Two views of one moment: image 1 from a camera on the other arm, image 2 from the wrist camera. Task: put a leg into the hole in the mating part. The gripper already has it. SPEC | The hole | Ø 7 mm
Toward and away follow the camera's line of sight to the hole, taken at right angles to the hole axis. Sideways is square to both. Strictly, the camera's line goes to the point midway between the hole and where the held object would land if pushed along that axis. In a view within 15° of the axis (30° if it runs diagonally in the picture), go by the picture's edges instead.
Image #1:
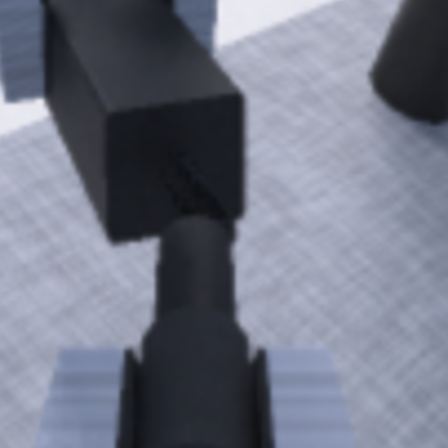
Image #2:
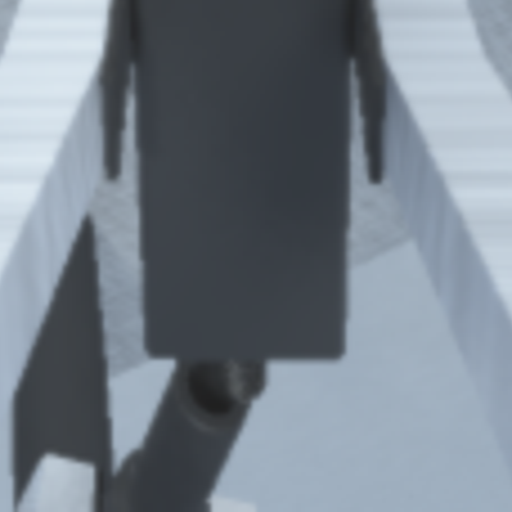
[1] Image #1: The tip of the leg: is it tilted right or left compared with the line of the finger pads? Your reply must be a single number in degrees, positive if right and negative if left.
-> 0
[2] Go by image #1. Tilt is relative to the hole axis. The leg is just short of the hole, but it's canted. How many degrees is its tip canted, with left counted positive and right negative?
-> -18°
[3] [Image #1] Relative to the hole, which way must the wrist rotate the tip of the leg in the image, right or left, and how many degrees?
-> Left, 18 degrees
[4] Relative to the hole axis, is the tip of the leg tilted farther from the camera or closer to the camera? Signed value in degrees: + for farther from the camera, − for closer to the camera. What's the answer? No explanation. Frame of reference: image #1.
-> 1
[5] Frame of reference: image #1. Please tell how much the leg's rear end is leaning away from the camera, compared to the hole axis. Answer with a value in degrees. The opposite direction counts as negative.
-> -1
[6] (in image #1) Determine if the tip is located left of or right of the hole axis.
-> right
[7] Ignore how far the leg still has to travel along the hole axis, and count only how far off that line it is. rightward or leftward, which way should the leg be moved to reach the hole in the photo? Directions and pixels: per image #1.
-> leftward
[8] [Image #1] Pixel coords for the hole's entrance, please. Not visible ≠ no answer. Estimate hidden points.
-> (195,248)
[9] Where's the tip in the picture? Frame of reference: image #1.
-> (219,237)
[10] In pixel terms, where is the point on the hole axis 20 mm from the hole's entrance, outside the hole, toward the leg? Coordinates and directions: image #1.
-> (195,175)
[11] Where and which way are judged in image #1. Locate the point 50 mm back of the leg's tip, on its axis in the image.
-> (127,89)
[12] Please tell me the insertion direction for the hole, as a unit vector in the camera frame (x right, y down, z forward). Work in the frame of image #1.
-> [0.00, 0.29, -0.96]
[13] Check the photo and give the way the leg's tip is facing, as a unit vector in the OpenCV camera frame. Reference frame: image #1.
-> [0.32, 0.29, -0.90]
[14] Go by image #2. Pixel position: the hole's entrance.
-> (213,385)
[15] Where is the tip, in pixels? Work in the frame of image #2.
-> (245,379)
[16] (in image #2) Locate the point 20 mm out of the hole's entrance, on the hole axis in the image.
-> (262,276)
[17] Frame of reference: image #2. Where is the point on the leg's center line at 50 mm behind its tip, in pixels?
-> (242,70)
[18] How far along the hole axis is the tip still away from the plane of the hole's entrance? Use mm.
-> 2.5 mm
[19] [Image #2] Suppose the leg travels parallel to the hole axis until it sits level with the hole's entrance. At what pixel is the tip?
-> (239,392)
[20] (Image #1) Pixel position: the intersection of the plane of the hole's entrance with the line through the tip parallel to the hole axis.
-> (219,248)
